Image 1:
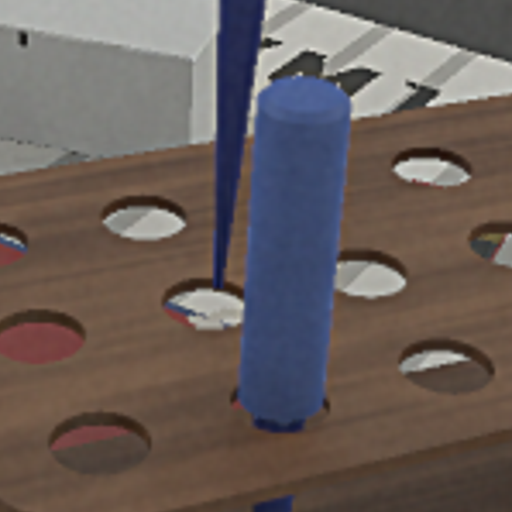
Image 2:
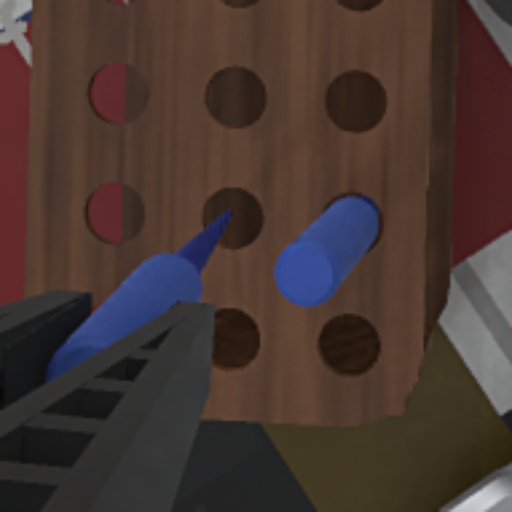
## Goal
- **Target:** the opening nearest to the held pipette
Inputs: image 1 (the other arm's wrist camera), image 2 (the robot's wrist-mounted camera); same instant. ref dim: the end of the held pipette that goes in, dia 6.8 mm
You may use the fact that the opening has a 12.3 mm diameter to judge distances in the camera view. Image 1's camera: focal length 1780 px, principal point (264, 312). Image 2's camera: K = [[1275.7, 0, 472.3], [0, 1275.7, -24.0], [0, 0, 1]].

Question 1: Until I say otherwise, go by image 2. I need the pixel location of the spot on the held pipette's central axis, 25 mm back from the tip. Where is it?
(204, 243)

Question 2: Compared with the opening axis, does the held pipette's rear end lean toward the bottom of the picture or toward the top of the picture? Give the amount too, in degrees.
1 degree down

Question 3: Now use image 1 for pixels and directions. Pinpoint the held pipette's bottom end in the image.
(218, 286)

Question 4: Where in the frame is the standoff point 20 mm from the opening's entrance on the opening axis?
(213, 172)

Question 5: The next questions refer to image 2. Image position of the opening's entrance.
(232, 218)

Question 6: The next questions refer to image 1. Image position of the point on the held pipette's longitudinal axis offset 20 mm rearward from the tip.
(228, 162)

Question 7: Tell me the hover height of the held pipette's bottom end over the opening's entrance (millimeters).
2

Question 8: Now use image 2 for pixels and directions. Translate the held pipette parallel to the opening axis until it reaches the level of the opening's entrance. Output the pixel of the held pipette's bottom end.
(232, 211)

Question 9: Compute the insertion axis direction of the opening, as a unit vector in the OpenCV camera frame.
[0.08, 0.00, 1.00]

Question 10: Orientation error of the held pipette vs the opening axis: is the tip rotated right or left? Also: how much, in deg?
6 degrees left

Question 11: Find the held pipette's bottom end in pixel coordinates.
(229, 213)

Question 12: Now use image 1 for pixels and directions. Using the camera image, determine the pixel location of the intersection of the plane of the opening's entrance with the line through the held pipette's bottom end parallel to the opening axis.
(217, 300)

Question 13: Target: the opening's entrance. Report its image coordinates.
(207, 302)

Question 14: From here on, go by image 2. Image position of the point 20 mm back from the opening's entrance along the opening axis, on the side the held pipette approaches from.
(202, 239)

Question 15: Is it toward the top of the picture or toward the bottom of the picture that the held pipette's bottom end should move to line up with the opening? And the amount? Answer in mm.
1 mm down

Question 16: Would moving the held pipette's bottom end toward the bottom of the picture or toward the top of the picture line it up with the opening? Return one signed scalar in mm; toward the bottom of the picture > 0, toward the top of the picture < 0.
1

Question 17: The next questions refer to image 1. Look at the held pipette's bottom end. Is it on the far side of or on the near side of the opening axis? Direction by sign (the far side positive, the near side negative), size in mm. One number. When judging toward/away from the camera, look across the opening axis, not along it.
1

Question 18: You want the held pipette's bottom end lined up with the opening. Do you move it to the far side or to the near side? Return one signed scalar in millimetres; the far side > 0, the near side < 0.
-1

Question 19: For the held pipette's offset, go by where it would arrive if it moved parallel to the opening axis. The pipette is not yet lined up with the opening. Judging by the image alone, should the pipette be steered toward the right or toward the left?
Toward the left
